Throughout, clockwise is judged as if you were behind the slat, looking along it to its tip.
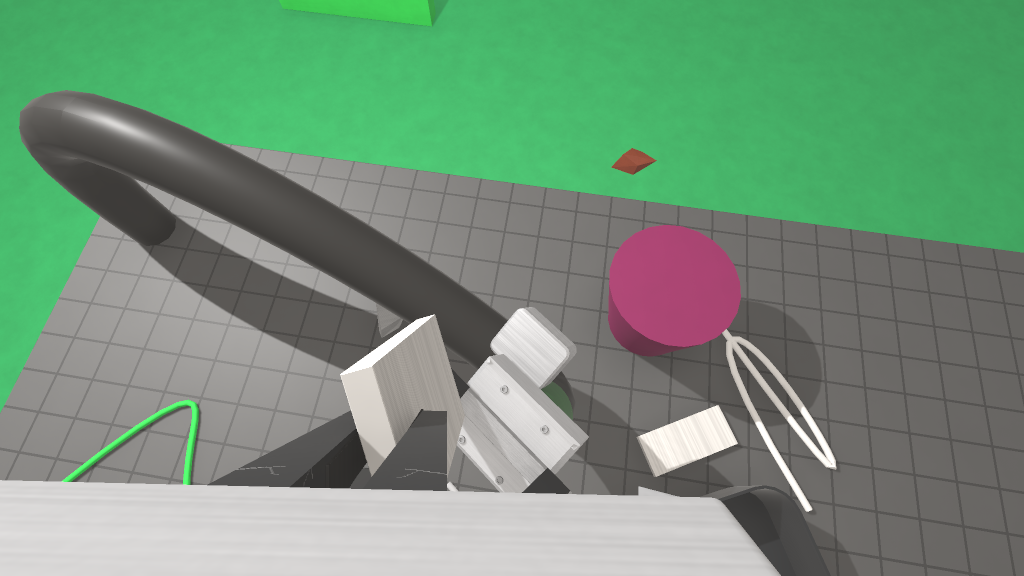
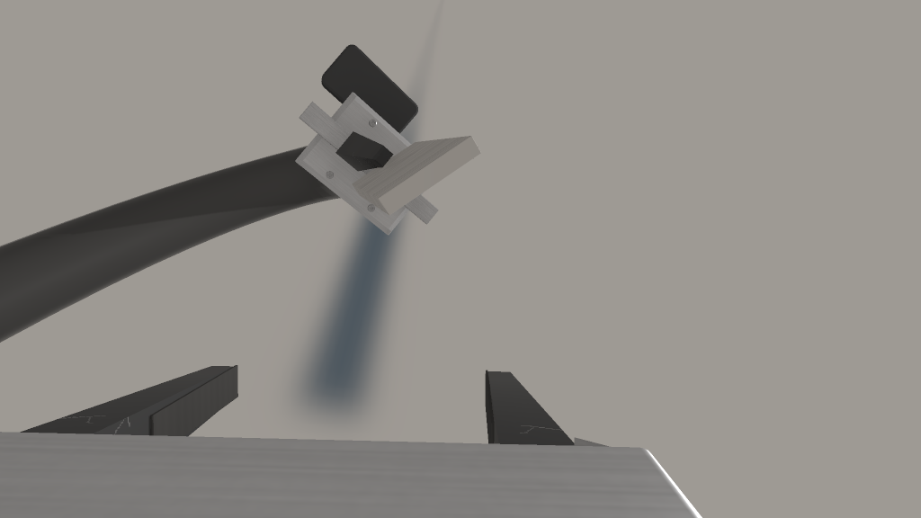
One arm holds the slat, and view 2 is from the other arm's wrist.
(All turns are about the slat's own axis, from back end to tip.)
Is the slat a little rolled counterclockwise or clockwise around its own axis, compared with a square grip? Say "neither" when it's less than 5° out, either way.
counterclockwise
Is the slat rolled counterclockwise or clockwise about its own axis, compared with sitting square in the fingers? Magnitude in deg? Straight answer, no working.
counterclockwise, 17°
